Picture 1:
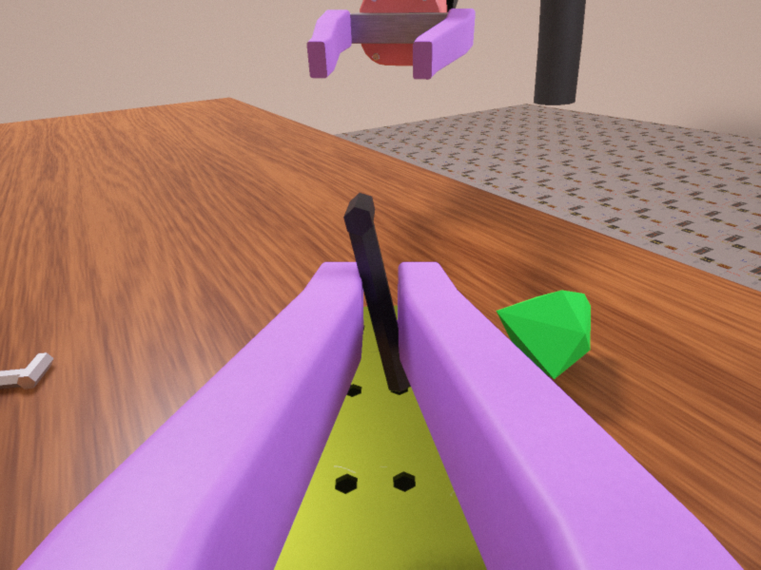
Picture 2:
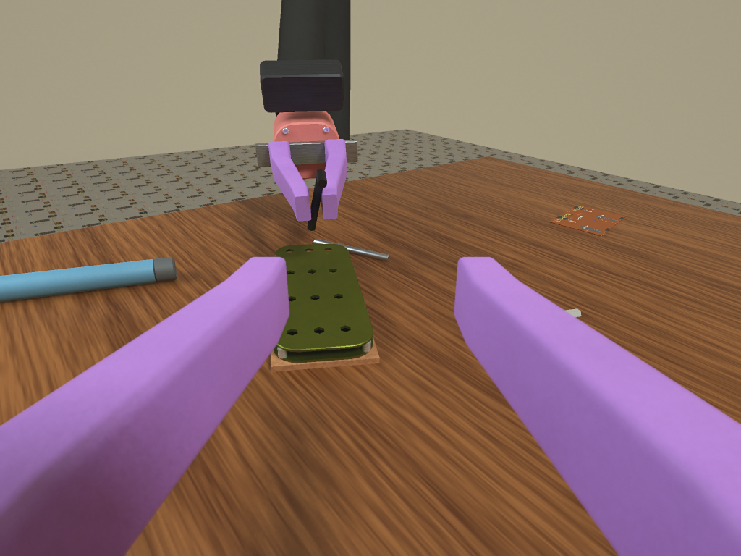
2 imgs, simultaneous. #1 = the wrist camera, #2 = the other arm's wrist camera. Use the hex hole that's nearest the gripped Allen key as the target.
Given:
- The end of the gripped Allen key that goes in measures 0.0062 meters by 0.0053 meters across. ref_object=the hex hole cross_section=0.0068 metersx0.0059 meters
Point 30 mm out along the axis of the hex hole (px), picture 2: (310, 233)
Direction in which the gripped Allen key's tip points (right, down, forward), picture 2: [-0.24, 0.81, 0.54]
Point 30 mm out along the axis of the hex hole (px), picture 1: (400, 392)
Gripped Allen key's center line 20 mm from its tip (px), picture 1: (381, 308)
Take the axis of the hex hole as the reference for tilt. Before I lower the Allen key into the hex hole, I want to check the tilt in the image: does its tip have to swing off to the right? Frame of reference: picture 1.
No
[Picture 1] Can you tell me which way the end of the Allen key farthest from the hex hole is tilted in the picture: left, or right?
Left
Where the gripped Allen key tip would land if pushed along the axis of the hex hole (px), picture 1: (404, 483)
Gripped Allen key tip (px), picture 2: (310, 229)
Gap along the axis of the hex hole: 32.6 mm
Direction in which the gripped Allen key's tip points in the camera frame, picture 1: [0.22, 0.92, 0.33]
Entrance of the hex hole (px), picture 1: (404, 481)
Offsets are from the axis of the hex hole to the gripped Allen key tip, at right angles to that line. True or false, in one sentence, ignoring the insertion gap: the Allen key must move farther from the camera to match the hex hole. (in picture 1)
True, it must move farther from the camera.
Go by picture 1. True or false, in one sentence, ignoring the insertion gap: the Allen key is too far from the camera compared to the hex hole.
False, it is not too far from the camera.
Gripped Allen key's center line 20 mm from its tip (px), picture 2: (315, 203)
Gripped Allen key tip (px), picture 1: (400, 385)
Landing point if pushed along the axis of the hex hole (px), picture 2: (311, 270)
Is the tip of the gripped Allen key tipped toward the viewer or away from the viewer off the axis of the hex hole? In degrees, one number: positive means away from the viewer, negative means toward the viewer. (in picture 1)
-8
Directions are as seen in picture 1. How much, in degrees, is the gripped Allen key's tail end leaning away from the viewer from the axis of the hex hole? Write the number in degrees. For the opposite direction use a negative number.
8
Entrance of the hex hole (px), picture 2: (311, 271)
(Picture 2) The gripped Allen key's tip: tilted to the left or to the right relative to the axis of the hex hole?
Left
